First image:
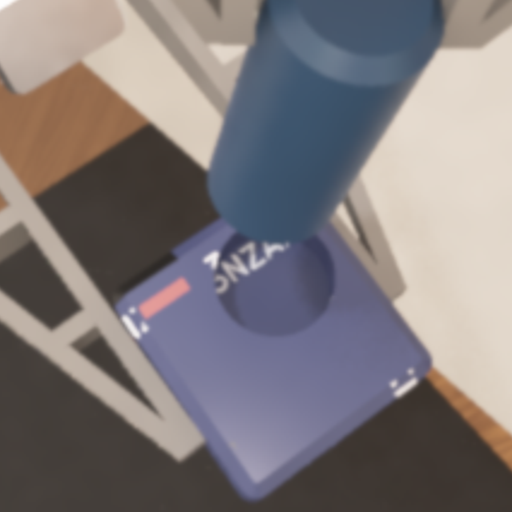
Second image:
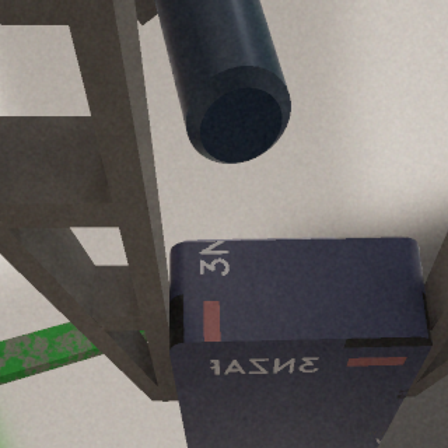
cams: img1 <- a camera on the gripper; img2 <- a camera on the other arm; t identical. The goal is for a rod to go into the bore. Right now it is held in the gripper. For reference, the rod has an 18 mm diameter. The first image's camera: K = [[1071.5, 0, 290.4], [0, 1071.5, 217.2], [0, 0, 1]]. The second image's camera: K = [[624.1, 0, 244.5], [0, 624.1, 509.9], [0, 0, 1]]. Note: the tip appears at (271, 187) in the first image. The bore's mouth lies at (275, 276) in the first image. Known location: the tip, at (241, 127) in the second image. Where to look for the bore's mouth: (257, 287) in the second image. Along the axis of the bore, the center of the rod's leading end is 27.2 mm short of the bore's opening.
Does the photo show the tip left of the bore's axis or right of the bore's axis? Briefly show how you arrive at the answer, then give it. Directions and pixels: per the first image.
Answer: Tip at (271, 187), bore at (275, 276)
Gap along the axis ≈ 27.2 mm
Pushed straight in, it lands at (262, 241)
Its miss has a component of 12.6 px left
Scale that way ≈ 6.32 px/mm
Offset = 12.6 / 6.32 = 2.0 mm
Final answer: Left
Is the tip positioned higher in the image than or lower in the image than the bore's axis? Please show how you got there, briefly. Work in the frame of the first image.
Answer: Tip at (271, 187), bore at (275, 276)
Gap along the axis ≈ 27.2 mm
Pushed straight in, it lands at (262, 241)
Its miss has a component of 35.1 px up in the image
Scale that way ≈ 6.13 px/mm
Offset = 35.1 / 6.13 = 5.7 mm
Final answer: Higher
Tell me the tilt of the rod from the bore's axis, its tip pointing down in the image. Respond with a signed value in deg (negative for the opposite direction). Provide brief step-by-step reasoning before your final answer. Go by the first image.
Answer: Tip at (271, 187)
30 mm back along its center line: (324, 76)
If it were straight, that would be at (286, 101)
The difference has a component of 28.0 px up in the image
At about 8.5 px/mm, that's 28.0 / 8.5 = 3.3 mm
Its tail end leans asin(3.3 / 30) = 6° that way, so its tip points down in the image
Final answer: +6
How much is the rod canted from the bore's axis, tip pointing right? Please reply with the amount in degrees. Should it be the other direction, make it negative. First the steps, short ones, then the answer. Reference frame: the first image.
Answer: Tip at (271, 187)
30 mm back along its center line: (324, 76)
If it were straight, that would be at (286, 101)
The difference has a component of 38.9 px right
At about 9.18 px/mm, that's 38.9 / 9.18 = 4.2 mm
Its tail end leans asin(4.2 / 30) = 8° that way, so its tip points left
Final answer: -8
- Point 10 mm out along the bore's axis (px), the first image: (278, 260)
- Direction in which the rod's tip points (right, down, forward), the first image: [-0.21, 0.38, 0.90]
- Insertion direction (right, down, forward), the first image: [-0.07, 0.29, 0.96]
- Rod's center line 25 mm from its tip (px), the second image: (211, 21)
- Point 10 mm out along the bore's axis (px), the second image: (255, 237)
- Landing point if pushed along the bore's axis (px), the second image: (247, 263)
